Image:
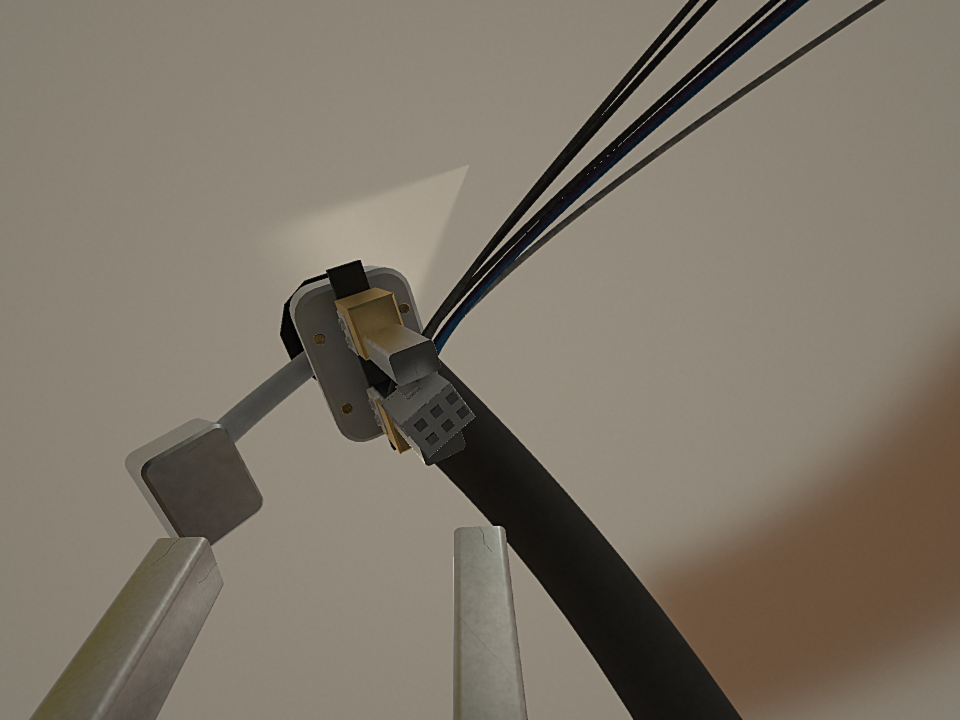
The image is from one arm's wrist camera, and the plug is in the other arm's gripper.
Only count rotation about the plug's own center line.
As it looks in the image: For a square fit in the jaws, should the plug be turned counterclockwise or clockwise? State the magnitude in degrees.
19° clockwise
